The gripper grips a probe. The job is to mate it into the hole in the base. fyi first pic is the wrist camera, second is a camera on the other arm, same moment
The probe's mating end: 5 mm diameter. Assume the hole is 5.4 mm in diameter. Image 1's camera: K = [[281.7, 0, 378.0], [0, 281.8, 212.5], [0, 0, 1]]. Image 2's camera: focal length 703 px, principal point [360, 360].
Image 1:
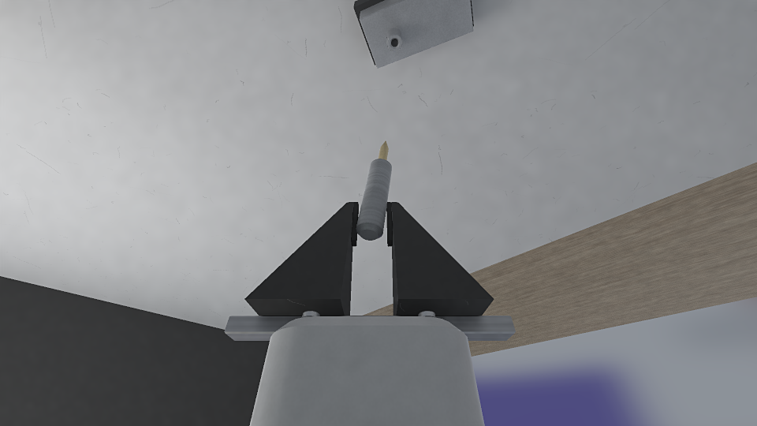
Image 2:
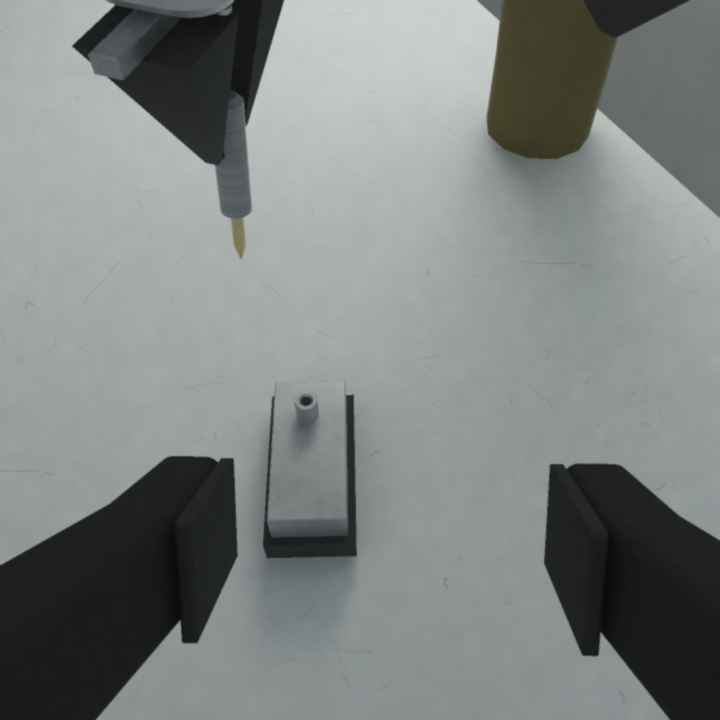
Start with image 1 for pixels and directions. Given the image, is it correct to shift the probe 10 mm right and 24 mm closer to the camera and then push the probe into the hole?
Not yet. Swing the probe's tail end 7 degrees right, pivoting on its tip. Then make that move, and push it straight in.
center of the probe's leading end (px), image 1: [385, 141]
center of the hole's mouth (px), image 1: [394, 43]
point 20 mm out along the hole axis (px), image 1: [395, 54]
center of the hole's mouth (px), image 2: [305, 400]
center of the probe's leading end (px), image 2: [241, 258]
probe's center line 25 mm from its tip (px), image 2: [236, 207]
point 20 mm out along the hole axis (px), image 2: [302, 377]
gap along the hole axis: 83 mm
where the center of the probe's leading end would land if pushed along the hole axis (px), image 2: [265, 374]
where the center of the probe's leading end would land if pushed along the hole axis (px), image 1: [383, 78]
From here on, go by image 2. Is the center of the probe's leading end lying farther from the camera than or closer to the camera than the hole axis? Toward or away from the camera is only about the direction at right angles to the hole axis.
farther
